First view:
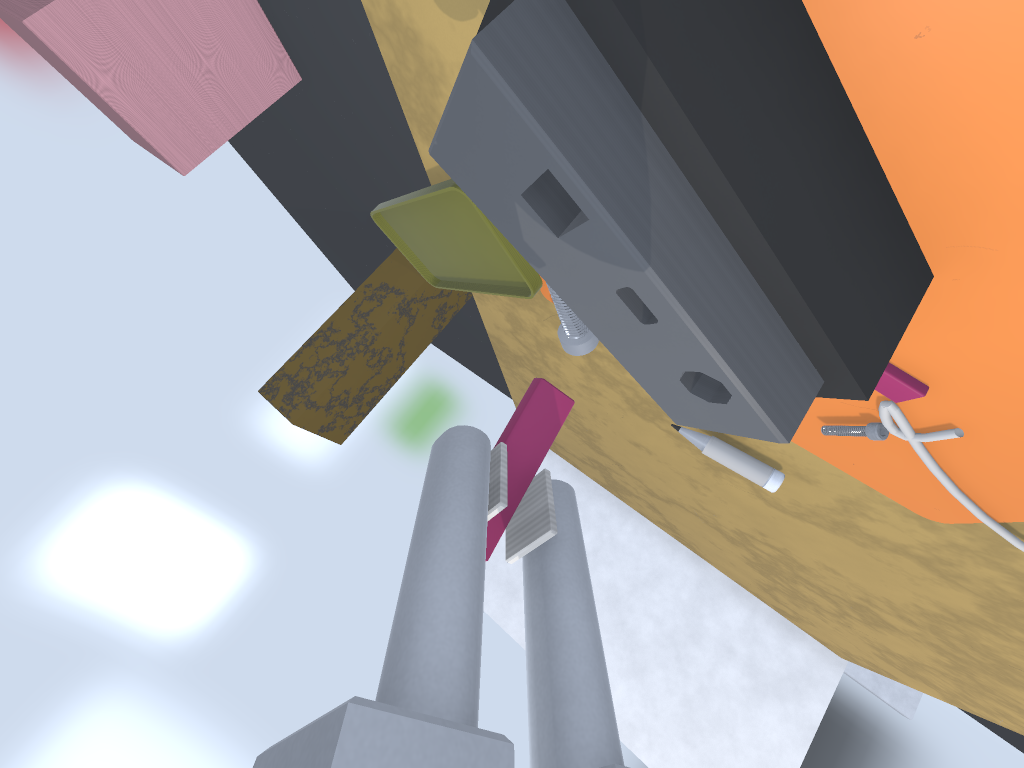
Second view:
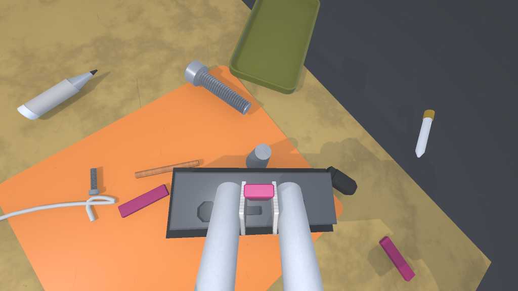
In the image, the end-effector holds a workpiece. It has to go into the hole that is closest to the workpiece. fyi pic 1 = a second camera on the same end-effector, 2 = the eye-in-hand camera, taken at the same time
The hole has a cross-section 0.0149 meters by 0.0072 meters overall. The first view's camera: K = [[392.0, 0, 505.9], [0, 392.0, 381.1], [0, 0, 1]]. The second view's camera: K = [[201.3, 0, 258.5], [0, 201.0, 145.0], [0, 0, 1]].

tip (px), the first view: (555, 389)
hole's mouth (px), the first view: (636, 306)
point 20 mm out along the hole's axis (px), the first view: (598, 357)
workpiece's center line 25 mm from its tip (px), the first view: (513, 463)
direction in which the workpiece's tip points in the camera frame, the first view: [0.50, -0.85, 0.17]
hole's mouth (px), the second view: (253, 210)
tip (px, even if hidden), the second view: (258, 196)
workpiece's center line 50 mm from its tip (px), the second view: (258, 190)
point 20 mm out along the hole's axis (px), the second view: (256, 210)
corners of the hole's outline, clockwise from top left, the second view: (244, 206), (262, 205), (262, 214), (244, 215)
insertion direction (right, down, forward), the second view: [-0.14, 0.29, 0.94]
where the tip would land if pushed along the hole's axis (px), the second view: (253, 198)
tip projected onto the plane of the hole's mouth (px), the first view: (615, 310)

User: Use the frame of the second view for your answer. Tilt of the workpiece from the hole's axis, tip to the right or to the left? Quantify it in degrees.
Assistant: right, 8°

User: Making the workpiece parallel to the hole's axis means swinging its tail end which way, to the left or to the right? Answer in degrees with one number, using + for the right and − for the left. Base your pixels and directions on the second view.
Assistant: +8

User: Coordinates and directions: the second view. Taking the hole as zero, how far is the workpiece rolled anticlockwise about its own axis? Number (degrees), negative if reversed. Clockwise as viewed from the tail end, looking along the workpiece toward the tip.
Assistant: -1

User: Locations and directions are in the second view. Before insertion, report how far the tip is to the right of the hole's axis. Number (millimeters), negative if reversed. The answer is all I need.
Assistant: 0

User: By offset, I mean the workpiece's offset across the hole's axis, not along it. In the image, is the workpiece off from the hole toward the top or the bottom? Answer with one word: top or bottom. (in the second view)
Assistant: top

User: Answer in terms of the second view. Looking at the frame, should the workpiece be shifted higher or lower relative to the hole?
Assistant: Lower

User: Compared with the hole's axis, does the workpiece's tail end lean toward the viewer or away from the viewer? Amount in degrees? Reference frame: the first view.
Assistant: away, 4°
